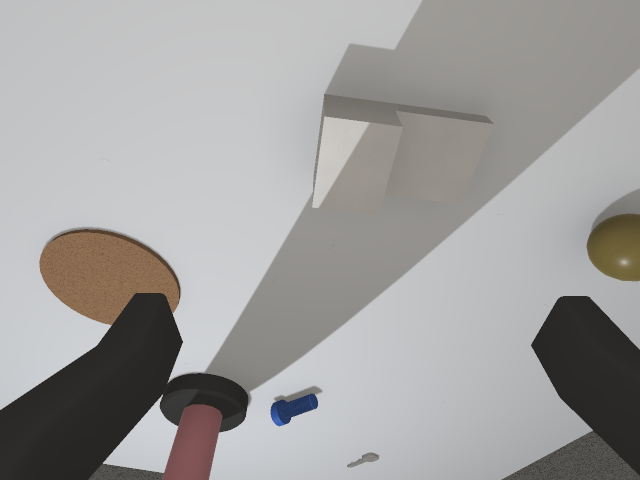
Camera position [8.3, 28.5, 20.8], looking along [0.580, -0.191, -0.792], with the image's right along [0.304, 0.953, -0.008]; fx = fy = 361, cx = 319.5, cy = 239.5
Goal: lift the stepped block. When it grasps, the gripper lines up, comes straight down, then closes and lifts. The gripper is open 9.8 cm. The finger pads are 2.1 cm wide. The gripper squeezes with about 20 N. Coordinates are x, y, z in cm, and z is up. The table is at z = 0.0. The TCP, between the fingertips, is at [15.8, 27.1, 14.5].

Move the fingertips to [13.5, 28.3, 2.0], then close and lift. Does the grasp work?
No
